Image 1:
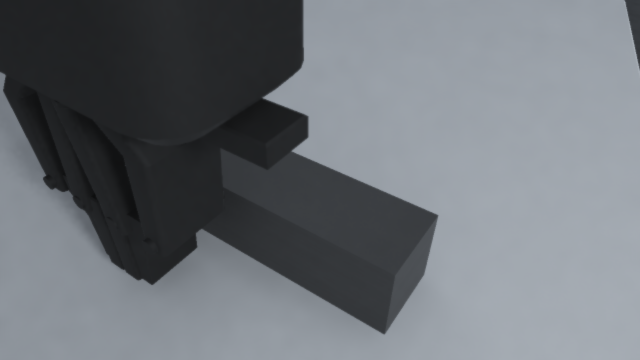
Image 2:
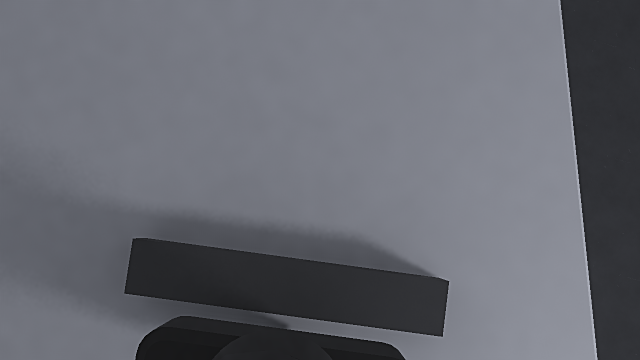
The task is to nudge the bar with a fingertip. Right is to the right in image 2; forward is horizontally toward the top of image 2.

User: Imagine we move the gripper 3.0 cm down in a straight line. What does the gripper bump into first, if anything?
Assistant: The table
